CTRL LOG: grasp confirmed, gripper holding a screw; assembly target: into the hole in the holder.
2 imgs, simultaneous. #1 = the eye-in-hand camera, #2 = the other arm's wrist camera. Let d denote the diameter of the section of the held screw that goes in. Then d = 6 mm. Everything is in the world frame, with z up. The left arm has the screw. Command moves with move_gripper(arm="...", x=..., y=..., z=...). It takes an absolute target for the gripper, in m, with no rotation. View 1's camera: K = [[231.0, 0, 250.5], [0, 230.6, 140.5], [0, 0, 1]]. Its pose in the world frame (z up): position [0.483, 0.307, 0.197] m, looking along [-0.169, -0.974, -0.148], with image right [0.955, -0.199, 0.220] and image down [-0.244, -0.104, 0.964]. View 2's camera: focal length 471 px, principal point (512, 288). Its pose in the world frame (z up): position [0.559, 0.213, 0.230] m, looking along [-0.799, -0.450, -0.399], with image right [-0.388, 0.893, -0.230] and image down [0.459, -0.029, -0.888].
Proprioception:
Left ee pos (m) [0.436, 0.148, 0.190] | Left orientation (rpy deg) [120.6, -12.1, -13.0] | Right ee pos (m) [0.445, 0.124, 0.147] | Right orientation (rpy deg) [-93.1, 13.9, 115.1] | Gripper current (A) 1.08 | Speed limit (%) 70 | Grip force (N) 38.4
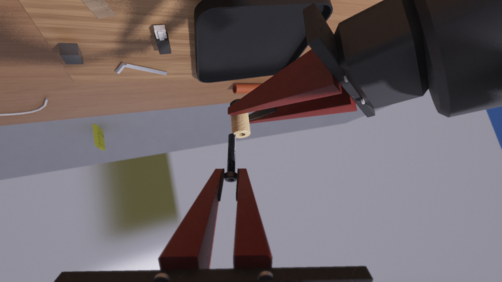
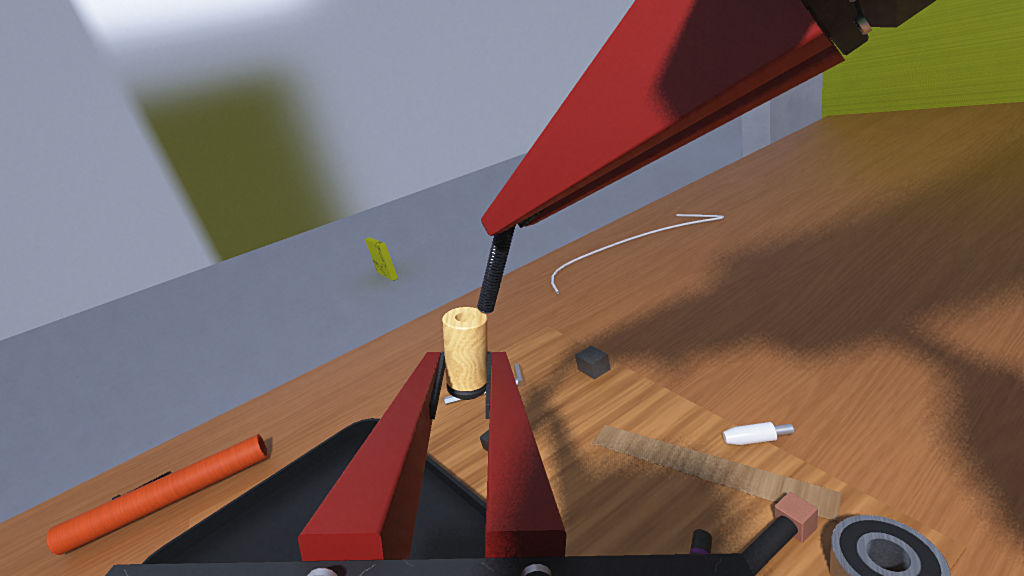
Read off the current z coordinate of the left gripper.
0.190 m
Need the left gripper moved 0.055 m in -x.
move_gripper(arm="left", x=0.381, y=0.148, z=0.190)
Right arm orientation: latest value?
[-93.1, 13.9, 115.1]
